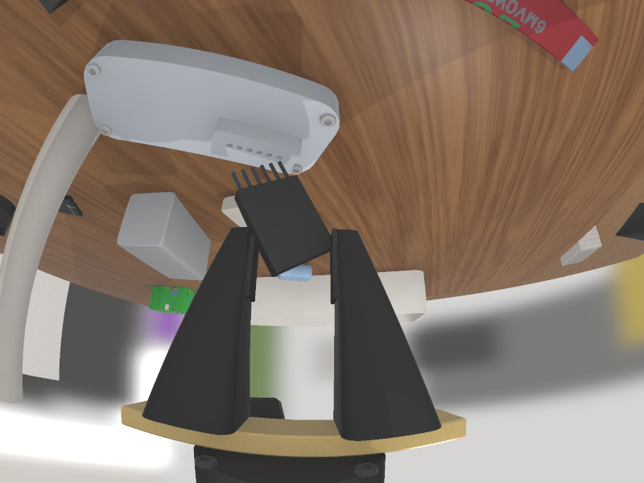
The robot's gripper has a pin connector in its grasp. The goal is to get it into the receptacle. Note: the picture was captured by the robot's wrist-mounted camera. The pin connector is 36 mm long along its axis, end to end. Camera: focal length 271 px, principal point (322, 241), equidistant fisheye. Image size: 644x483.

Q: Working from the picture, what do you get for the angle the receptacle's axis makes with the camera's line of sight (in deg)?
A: 49.2°
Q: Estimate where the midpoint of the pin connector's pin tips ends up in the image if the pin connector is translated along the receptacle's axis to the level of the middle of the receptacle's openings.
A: (258, 155)
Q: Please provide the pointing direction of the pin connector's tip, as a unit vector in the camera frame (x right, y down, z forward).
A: [-0.48, -0.86, 0.16]
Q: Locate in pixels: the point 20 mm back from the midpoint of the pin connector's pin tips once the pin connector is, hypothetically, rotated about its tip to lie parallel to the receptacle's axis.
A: (248, 220)
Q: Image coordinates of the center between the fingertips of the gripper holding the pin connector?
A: (294, 232)
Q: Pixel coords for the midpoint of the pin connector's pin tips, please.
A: (256, 167)
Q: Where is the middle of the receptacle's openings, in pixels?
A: (254, 151)
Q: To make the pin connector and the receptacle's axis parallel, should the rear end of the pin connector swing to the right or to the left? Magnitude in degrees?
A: left, 31.0°
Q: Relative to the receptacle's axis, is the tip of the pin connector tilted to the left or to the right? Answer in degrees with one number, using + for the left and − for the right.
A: 31.0
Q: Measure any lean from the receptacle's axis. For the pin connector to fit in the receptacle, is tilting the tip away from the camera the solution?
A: Yes
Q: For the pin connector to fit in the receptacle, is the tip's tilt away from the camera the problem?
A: No
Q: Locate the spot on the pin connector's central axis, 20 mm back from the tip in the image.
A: (282, 217)
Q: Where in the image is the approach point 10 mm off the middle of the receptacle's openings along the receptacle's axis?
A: (250, 175)
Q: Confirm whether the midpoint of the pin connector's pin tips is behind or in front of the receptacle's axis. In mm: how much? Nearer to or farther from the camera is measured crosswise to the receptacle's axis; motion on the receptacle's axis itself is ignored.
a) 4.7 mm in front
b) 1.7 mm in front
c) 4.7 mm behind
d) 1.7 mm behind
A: d
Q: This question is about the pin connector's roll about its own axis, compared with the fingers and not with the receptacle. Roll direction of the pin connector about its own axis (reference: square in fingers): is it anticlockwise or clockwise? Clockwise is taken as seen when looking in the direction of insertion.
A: clockwise
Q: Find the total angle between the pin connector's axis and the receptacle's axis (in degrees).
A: 31.0°
